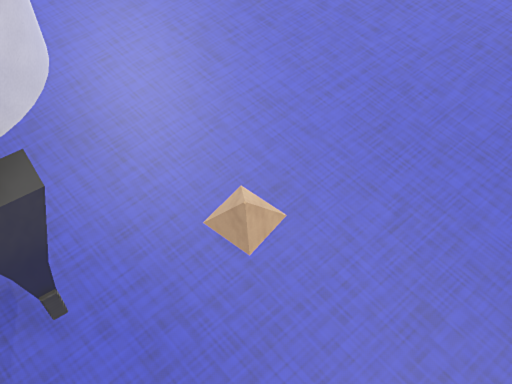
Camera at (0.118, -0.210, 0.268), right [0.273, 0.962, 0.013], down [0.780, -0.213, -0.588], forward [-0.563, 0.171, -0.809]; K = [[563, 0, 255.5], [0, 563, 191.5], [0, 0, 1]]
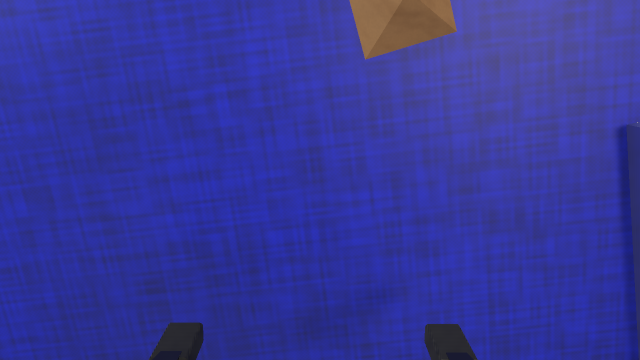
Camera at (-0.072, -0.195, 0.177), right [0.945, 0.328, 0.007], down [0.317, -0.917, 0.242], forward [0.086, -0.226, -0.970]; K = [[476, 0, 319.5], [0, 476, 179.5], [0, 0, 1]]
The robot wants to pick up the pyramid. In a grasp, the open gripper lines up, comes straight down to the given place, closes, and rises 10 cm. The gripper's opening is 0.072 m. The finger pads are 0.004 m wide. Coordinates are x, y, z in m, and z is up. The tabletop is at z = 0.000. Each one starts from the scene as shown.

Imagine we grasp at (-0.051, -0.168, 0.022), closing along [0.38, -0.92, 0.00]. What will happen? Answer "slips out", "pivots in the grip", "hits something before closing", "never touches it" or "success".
never touches it

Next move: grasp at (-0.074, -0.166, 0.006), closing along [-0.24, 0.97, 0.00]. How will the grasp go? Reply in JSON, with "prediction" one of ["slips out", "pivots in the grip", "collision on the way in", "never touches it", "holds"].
{"prediction": "never touches it"}
